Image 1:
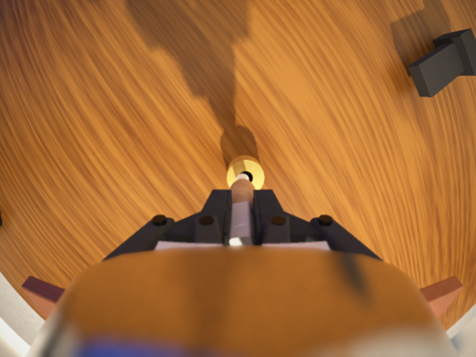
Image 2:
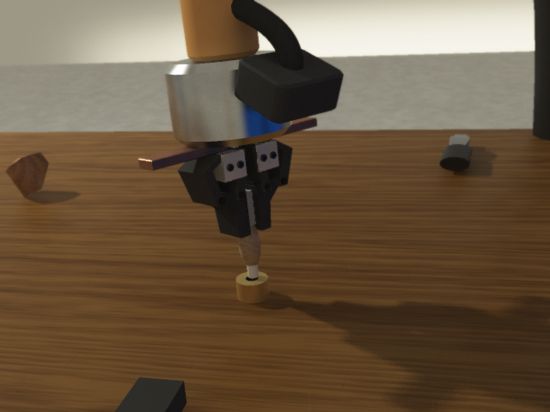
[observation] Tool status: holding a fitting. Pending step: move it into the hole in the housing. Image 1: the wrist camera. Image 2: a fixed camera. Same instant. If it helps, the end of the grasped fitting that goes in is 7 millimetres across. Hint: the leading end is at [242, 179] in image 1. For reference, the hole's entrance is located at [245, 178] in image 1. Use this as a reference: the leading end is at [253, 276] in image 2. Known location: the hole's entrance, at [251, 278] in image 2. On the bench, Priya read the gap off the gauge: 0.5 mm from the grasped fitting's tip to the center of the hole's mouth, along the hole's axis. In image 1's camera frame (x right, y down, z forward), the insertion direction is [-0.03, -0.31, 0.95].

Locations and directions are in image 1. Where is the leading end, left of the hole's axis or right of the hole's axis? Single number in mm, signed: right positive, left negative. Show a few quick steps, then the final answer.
Leading end at [242, 179], hole at [245, 178]
Gap along the axis ≈ 0.5 mm
Pushed straight in, it lands at [242, 179]
Its miss has a component of 3.3 px left
Scale that way ≈ 1.77 px/mm
Offset = 3.3 / 1.77 = 1.9 mm
Answer: -1.9
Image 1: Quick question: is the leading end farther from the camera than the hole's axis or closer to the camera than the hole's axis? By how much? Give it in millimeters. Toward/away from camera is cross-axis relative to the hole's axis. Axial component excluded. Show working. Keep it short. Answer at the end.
Image 1: leading end at [242, 179], hole at [245, 178]
Image 2: leading end at [253, 276], hole at [251, 278]
Let g be the gap along the axis, d the offset away from image 1's camera, and s the offset to the right in image 1
s ≈ -1.9 mm
In image 1 it looks 0.3 mm out along the axis: 0.3 g + 0.95 d + 0.02 s = 0.3
In image 2 it looks 1.1 mm out along the axis: 0.9 g + 0.31 d - 0.31 s = 1.1
Solving: g = 0.5 mm, d = 0.2 mm
Answer: 0.2 mm farther
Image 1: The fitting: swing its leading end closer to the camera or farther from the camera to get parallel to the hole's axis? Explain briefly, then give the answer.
Leading end at [242, 179]
50 mm back along its center line: [242, 233]
If it were straight, that would be at [246, 222]
The difference has a component of 10.7 px farther from the camera
At about 2.41 px/mm, that's 10.7 / 2.41 = 4.4 mm
Its back end leans asin(4.4 / 50) = 5° that way, so its leading end points closer to the camera
Answer: Farther
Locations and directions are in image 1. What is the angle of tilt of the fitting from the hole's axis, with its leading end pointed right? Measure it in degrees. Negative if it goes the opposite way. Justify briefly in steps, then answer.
Leading end at [242, 179]
50 mm back along its center line: [242, 233]
If it were straight, that would be at [246, 222]
The difference has a component of 5.3 px left
At about 2.81 px/mm, that's 5.3 / 2.81 = 1.9 mm
Its back end leans asin(1.9 / 50) = 2° that way, so its leading end points right
Answer: 2
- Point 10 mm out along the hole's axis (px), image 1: [246, 183]
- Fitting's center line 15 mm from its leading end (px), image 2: [250, 255]
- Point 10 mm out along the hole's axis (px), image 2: [250, 264]
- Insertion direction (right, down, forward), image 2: [0.07, 0.93, 0.35]
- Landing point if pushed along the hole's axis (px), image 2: [253, 277]
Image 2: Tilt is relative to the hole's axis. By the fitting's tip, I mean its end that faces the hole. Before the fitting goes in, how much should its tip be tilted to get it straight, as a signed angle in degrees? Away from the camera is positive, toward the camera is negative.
+5°
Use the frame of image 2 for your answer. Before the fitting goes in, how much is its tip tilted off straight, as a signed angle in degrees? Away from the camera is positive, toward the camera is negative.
-5°
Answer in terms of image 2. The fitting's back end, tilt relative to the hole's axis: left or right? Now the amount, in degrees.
2° left
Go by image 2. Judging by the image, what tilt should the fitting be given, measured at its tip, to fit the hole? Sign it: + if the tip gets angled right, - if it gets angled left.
-2°
